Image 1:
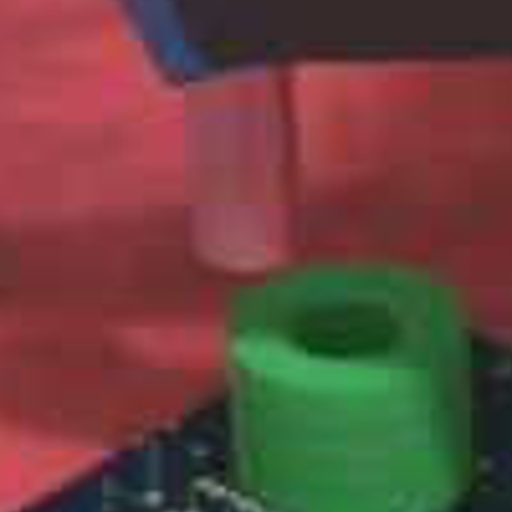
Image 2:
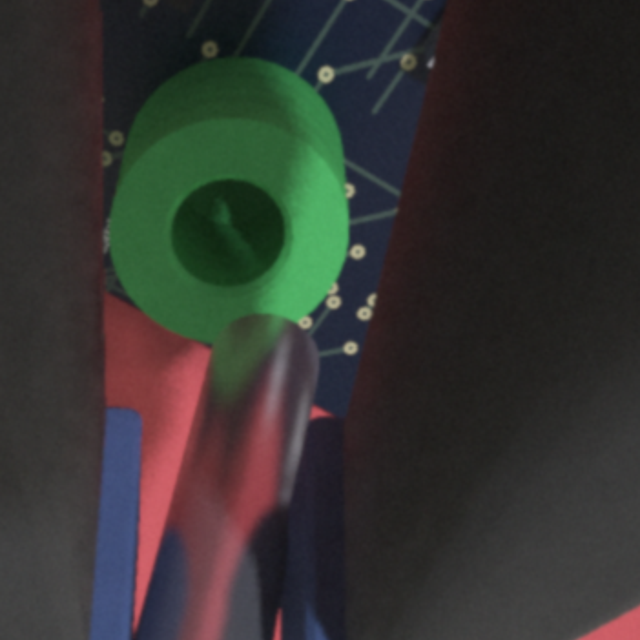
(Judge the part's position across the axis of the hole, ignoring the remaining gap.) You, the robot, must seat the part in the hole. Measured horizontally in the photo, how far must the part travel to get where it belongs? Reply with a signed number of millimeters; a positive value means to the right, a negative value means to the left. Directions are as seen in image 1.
+8.0 mm
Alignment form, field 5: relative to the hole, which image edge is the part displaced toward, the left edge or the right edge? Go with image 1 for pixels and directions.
Left edge
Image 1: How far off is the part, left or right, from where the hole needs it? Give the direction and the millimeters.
8.0 mm left
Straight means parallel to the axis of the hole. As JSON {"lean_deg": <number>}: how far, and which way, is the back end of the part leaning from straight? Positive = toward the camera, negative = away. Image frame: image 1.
{"lean_deg": -7}
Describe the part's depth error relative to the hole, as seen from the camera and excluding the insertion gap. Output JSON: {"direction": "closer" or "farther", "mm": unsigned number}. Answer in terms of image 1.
{"direction": "closer", "mm": 1.7}
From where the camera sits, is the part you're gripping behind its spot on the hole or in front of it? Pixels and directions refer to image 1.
In front
